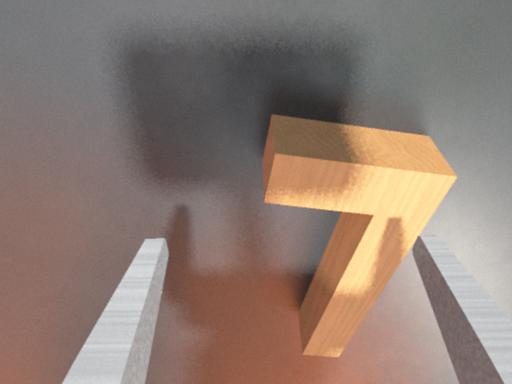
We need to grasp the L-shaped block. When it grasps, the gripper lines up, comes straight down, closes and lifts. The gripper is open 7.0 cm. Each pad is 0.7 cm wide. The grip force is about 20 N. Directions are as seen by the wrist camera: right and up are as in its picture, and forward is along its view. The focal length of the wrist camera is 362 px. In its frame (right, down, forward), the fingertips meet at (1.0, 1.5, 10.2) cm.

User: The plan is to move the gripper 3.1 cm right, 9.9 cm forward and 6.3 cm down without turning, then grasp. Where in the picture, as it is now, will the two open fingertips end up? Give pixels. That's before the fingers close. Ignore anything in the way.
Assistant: (267, 332) and (393, 331)

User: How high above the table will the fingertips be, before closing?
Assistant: 1.0 cm

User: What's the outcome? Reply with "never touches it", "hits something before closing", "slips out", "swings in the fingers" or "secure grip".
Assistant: secure grip

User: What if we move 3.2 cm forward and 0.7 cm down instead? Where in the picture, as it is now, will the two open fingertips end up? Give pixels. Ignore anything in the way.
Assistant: (188, 249) and (376, 248)
